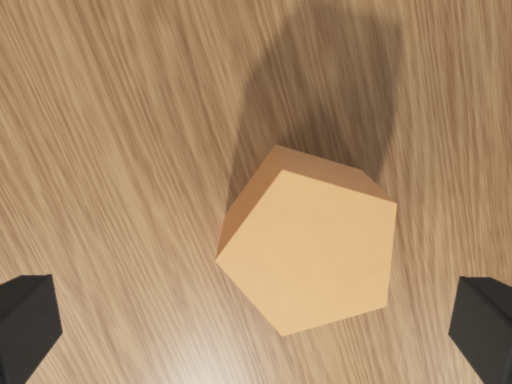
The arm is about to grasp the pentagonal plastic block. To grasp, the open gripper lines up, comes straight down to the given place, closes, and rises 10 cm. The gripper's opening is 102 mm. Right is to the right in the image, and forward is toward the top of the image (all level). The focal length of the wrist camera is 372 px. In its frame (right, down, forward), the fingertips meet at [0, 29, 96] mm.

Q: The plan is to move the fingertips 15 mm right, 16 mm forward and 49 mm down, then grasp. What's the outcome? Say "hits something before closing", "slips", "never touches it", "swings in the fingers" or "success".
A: success

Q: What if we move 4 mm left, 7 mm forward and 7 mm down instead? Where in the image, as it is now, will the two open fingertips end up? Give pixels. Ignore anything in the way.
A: [52, 266] and [429, 267]

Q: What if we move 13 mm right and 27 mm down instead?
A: [139, 254] and [451, 256]
